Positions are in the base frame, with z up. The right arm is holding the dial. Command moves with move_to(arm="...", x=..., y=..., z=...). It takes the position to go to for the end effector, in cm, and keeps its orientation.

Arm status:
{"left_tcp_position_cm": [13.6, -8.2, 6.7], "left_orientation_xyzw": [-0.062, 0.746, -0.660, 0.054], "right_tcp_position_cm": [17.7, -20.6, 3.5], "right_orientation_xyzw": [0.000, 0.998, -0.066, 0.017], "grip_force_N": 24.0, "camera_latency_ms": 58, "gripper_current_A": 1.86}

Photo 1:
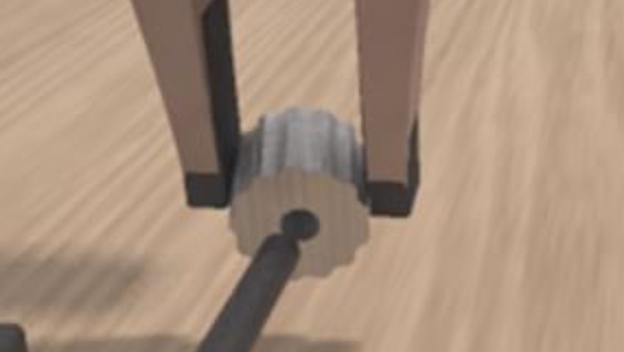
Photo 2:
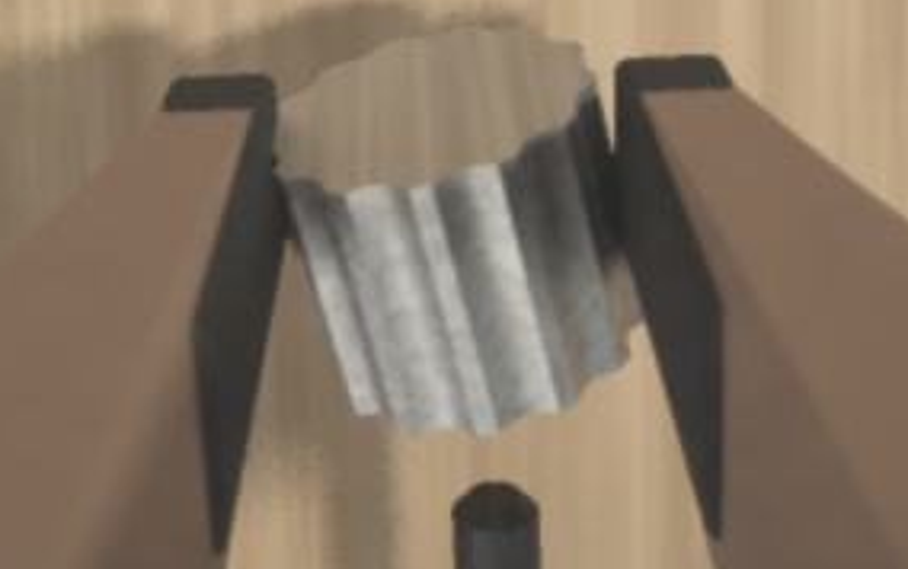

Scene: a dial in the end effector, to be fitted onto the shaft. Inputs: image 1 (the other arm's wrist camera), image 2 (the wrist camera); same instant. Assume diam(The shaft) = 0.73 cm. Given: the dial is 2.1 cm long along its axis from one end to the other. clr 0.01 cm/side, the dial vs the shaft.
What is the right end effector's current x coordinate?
17.7
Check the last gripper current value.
1.86 A
